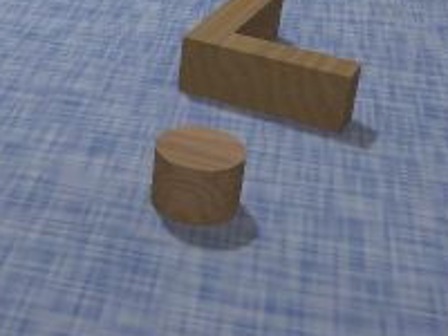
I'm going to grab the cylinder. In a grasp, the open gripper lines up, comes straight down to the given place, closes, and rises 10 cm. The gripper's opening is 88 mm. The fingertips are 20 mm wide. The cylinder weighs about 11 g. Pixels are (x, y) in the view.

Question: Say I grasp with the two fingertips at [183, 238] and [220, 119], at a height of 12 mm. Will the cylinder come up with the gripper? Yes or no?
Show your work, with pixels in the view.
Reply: Way in: clear.
The fingers overlap it by 11 mm from their tips.
Width at the pads: 32 mm
Once gripped, the pads press on it head-on.
Weight: about 11 g
Center of mass: [197, 175], 2 mm horizontally from the middle of where it's gripped
The pads can hold that.
Answer: Yes
